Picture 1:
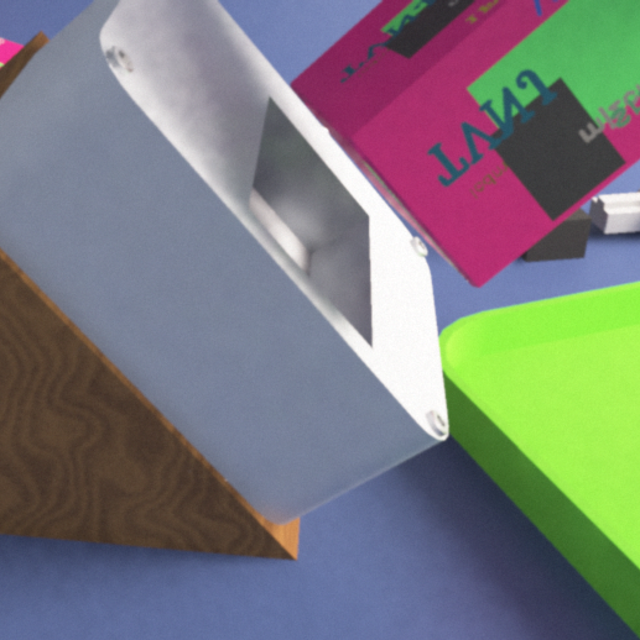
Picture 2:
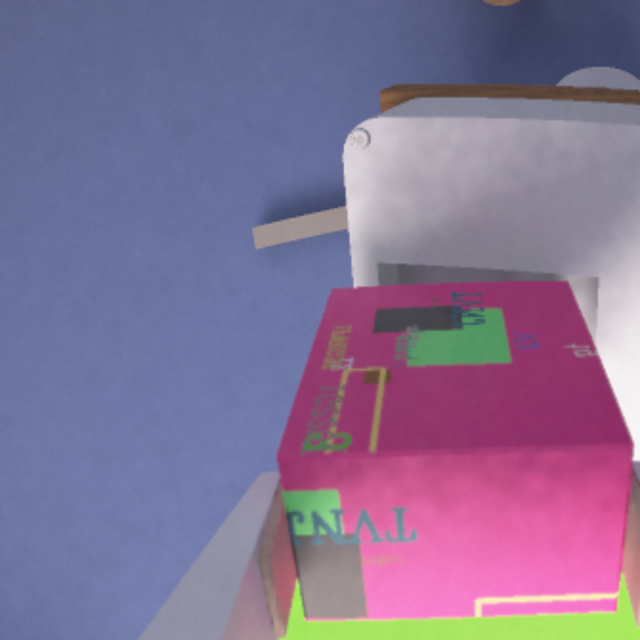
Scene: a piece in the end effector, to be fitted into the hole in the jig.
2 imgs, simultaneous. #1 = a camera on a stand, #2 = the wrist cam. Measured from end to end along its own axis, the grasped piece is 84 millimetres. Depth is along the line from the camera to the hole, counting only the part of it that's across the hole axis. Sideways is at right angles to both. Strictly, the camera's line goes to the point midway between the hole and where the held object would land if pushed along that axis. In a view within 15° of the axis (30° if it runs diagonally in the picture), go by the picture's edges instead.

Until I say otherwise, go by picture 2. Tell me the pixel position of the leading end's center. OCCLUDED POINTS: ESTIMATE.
(452, 348)
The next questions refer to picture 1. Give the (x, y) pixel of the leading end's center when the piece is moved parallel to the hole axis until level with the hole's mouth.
(311, 219)
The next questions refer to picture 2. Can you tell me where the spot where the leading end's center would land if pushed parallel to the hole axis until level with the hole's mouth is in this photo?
(465, 326)
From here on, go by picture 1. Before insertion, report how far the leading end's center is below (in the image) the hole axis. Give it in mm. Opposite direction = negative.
+0.6
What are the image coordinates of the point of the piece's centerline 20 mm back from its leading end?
(454, 107)
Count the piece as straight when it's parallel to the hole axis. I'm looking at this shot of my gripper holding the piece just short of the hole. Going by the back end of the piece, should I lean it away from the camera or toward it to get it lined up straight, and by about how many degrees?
Toward the camera, 14°
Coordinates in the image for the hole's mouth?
(317, 212)
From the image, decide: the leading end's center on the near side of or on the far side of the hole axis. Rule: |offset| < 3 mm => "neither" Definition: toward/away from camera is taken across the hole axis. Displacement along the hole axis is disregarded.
near side
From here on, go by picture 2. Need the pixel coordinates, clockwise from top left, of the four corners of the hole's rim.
(377, 262), (598, 277), (591, 404), (386, 383)
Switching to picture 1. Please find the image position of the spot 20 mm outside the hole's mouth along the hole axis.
(398, 156)
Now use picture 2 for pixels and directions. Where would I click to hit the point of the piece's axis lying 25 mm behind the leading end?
(453, 390)
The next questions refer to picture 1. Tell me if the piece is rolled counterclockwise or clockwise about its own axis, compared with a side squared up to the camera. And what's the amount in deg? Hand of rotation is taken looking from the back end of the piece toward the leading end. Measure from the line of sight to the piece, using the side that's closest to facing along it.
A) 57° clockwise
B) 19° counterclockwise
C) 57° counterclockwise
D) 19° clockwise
B
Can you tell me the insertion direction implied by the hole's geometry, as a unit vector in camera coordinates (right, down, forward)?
[-0.72, 0.51, 0.47]
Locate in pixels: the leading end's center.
(372, 177)
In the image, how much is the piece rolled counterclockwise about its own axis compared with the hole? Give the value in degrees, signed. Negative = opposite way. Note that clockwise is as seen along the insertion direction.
0
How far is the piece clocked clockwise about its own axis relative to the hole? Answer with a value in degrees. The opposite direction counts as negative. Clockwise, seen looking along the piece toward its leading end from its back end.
0
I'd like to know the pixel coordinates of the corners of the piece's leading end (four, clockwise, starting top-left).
(290, 88), (349, 143), (472, 286), (389, 203)
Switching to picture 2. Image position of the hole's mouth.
(486, 332)
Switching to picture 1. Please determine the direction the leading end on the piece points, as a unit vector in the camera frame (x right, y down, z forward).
[-0.73, 0.64, 0.23]
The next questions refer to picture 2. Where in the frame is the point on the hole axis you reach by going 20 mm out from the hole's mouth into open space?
(468, 363)
